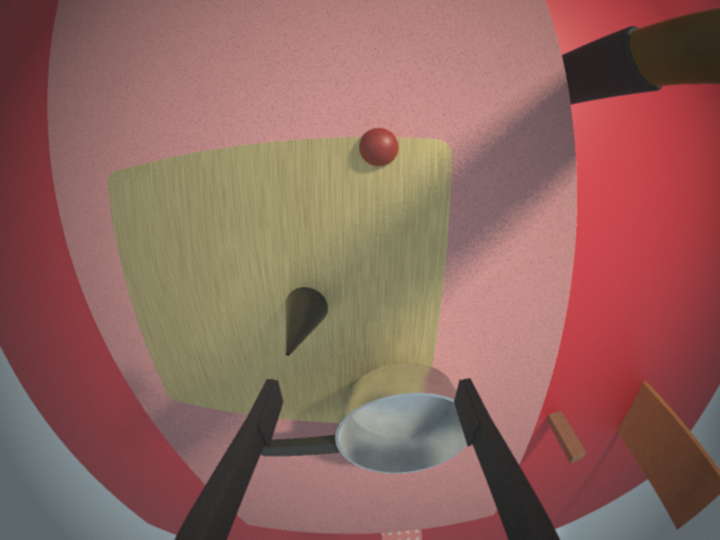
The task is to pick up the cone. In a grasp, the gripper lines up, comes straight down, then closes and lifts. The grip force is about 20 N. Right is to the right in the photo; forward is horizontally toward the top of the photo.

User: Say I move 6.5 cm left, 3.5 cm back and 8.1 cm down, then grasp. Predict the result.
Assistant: It's held firmly, and lifts cleanly.

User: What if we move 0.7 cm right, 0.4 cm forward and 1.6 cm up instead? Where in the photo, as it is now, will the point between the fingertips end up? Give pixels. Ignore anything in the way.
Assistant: (383, 411)

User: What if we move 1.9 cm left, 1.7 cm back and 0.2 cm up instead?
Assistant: (332, 418)
